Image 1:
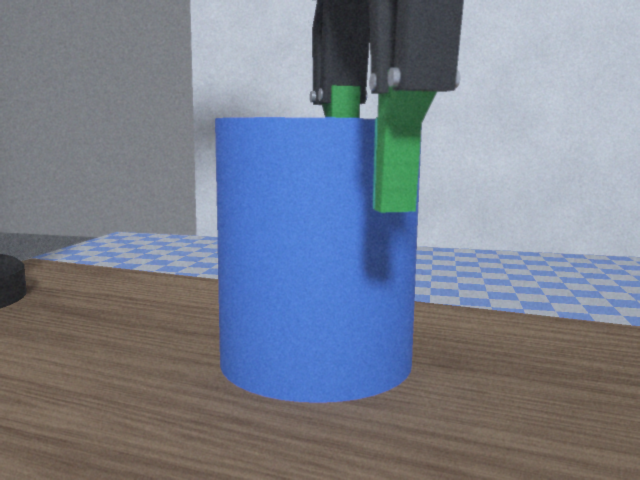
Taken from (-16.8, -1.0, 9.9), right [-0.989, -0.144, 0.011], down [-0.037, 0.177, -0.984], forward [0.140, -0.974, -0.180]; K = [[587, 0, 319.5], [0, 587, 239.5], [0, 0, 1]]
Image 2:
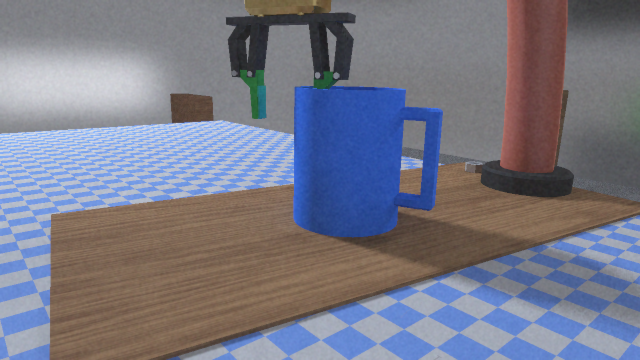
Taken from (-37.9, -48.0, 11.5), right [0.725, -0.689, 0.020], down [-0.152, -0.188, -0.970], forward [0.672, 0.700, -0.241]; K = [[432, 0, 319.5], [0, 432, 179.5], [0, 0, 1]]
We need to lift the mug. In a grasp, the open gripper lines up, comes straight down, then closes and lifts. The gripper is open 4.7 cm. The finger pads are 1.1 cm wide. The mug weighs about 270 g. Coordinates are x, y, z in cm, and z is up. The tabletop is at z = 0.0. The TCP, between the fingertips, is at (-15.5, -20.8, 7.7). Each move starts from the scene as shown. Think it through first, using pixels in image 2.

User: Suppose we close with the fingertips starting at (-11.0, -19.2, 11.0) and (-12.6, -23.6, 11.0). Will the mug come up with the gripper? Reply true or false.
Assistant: Open fingertips: (316, 77) and (338, 79)
Their height above the table: 11.0 cm
Way in: clear.
Between the pads: nothing. They close 0.6 cm short of it.
Answer: false

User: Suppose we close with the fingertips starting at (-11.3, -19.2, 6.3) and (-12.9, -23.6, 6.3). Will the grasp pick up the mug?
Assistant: Open fingertips: (312, 131) and (333, 138)
Their height above the table: 6.3 cm
Way in: clear.
The fingers overlap it by 4.1 cm from their tips.
Width at the pads: 0.4 cm
Once gripped, the pads press on it about 10° from head-on.
Weight: about 270 g
Center of mass: (354, 165), 4.5 cm horizontally from the middle of where it's gripped
The pads can hold that.
Answer: Yes

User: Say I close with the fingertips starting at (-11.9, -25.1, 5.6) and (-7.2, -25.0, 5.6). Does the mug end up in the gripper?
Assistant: Open fingertips: (355, 148) and (390, 142)
Their height above the table: 5.6 cm
Way in: clear.
The fingers overlap it by 4.8 cm from their tips.
Width at the pads: 0.3 cm
Once gripped, the pads press on it head-on.
Weight: about 270 g
Center of mass: (354, 165), 3.9 cm horizontally from the middle of where it's gripped
The pads can hold that.
Answer: Yes

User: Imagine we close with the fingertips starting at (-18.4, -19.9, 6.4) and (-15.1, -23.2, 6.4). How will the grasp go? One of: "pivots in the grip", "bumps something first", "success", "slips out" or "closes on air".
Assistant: Open fingertips: (251, 137) and (311, 139)
Their height above the table: 6.4 cm
Way in: clear.
The fingers overlap it by 4.0 cm from their tips.
Width at the pads: 0.3 cm
Once gripped, the pads press on it head-on.
Weight: about 270 g
Center of mass: (354, 165), 4.6 cm horizontally from the middle of where it's gripped
The pads can hold that.
Answer: success

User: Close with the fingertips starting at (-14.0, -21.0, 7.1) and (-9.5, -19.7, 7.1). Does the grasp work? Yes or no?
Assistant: Open fingertips: (303, 126) and (330, 122)
Their height above the table: 7.1 cm
Way in: a finger hits the mug at (308, 86).
Answer: No
